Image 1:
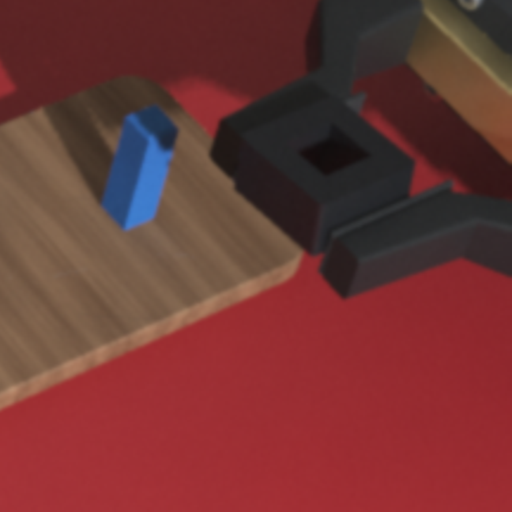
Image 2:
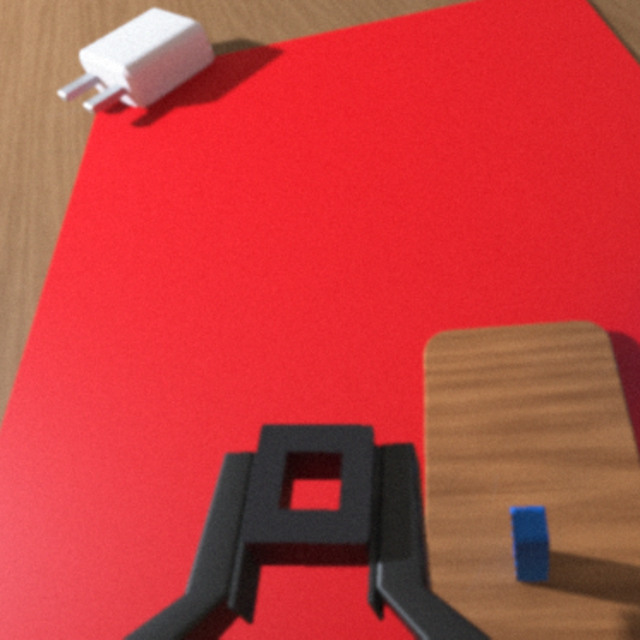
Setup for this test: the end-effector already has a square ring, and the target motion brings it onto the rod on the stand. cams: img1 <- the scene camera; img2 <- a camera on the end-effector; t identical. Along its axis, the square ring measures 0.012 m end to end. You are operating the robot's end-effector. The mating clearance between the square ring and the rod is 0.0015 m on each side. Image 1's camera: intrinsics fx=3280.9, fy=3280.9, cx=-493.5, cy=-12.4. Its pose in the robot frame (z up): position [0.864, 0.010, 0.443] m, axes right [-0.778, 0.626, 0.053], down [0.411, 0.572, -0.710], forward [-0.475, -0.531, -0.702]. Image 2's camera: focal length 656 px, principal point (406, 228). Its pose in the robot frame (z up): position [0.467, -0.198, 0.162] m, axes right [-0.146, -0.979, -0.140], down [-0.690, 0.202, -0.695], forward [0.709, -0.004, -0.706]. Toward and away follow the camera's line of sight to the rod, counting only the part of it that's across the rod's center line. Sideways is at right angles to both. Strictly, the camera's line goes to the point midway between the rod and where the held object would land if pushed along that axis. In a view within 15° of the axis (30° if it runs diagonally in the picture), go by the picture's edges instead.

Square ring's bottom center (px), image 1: (319, 202)
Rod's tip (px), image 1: (153, 120)
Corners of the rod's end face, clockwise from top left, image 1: (131, 115), (155, 105), (174, 125), (150, 135)
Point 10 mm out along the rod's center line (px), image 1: (164, 80)
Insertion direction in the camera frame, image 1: [-0.05, 0.71, 0.70]
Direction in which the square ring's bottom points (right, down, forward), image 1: [0.02, 0.79, 0.61]
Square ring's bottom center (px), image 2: (318, 506)
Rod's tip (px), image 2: (529, 522)
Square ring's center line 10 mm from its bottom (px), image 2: (312, 483)
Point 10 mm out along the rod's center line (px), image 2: (529, 502)
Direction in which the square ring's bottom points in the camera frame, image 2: [0.00, 0.70, 0.71]
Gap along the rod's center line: 16 mm
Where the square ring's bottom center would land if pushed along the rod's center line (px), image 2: (336, 538)
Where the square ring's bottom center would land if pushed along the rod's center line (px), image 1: (297, 264)
